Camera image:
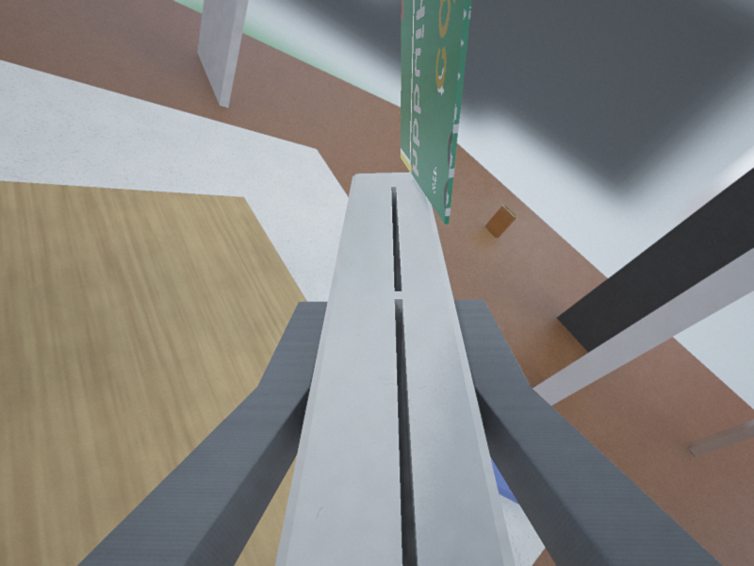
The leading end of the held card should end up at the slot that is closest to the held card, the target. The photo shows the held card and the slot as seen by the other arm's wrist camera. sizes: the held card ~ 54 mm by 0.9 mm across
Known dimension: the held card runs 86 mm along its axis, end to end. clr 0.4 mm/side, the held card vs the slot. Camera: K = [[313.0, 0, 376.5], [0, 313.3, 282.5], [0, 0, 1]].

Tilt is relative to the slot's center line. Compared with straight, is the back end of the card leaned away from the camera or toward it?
Away from the camera
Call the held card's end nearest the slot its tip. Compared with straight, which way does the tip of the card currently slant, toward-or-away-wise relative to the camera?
Toward the camera
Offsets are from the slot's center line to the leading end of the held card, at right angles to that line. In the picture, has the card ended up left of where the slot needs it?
No
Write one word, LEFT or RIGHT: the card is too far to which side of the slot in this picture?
RIGHT
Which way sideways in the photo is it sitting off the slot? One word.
right
